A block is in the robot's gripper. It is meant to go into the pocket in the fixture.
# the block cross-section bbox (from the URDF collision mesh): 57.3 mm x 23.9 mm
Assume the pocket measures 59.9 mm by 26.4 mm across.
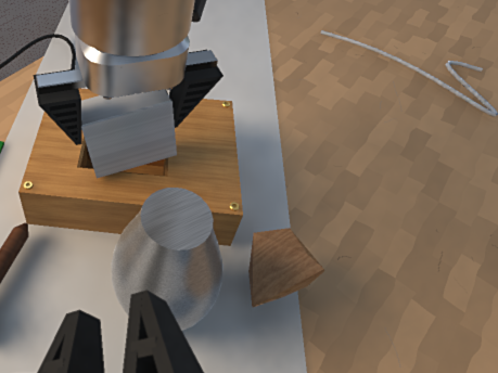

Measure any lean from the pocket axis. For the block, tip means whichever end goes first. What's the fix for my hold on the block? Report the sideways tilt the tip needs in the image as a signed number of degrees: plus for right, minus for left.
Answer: -9.5°
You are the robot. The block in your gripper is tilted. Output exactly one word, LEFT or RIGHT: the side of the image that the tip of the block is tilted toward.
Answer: RIGHT
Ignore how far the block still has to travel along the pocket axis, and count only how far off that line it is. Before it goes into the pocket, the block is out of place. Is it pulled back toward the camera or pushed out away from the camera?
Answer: Pulled back
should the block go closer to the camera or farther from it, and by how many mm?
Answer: farther from the camera, 4.5 mm
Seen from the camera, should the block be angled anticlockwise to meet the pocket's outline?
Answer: No
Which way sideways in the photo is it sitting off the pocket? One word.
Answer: right
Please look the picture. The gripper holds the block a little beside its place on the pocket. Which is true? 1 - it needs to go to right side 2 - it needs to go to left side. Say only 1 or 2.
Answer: 2
